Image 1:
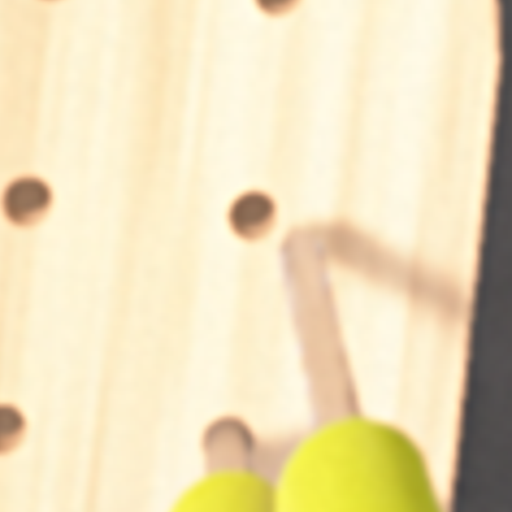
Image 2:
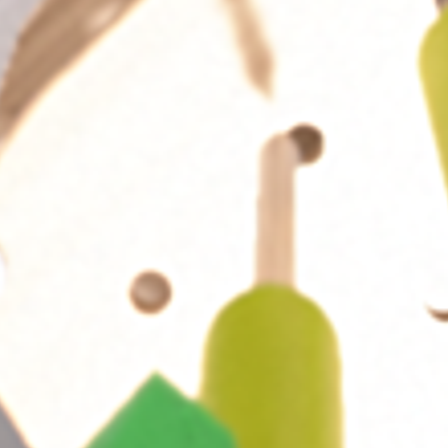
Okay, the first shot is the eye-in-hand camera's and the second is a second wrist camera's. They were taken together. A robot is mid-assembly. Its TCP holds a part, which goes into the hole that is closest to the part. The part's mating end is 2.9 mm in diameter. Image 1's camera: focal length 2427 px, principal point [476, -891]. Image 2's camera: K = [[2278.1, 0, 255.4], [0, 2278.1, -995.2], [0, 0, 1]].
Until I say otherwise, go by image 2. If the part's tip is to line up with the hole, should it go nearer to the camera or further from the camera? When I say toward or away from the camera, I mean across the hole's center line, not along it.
further

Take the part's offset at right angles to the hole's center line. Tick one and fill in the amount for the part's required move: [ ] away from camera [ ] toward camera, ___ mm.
Away from camera, 2 mm

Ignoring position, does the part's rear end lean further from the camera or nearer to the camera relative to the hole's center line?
nearer

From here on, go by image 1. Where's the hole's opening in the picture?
[252, 215]

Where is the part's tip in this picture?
[292, 225]

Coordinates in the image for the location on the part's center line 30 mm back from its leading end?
[351, 476]

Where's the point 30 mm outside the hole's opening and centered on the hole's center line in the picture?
[264, 462]

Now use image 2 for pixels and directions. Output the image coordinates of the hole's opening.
[304, 144]

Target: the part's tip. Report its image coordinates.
[277, 131]

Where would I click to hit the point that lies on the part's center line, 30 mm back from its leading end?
[272, 342]

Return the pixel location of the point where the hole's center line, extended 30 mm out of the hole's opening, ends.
[329, 380]

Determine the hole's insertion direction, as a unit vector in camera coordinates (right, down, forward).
[-0.03, 0.06, 1.00]

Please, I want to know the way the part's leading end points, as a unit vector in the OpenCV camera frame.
[0.02, 0.10, 0.99]

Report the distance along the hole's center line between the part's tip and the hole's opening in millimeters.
2 mm

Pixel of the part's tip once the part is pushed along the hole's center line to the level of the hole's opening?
[276, 120]

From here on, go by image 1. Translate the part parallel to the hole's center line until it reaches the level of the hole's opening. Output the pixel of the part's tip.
[291, 214]
